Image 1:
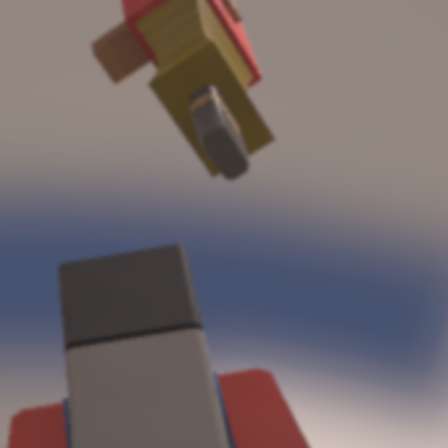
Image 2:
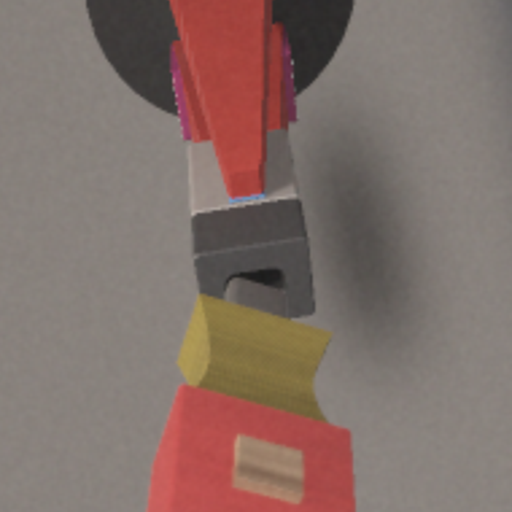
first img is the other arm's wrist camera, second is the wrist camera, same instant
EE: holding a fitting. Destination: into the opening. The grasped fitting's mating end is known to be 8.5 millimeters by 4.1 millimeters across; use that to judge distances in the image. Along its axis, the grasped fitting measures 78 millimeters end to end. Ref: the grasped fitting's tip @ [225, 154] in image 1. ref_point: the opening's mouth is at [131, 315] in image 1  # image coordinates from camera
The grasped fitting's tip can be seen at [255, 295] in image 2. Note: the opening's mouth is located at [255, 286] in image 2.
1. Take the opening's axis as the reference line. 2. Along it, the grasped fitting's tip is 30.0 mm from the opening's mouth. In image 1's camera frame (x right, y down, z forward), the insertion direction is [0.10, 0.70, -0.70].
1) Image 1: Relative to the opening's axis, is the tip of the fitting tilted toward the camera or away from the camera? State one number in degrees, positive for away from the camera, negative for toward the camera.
-5
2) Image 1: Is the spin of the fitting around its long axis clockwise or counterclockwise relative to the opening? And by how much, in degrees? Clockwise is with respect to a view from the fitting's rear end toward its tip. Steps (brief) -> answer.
Across its tip, its midline runs from [213, 162] to [238, 147]
Matched to the opening, that would run from [211, 157] to [240, 152]
So it's rolled about 25° clockwise
Answer: 25° clockwise
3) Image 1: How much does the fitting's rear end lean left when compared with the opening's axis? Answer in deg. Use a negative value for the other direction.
0
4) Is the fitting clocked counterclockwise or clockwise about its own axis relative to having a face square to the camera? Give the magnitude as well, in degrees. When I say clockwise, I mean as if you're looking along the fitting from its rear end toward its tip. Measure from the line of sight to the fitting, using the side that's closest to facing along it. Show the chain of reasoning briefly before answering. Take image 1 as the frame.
Across its tip, its midline runs from [213, 162] to [238, 147]
Square to the camera, that would run from [211, 159] to [239, 150]
So it's rolled about 15° clockwise
Answer: 15° clockwise
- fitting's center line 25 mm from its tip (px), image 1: [202, 77]
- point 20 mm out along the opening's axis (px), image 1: [116, 217]
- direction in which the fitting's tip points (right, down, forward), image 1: [0.08, 0.65, -0.76]
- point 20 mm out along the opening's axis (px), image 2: [263, 353]
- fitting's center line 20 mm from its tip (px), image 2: [252, 377]
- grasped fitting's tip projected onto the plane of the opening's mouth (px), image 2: [243, 195]
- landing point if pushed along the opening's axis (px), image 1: [265, 292]
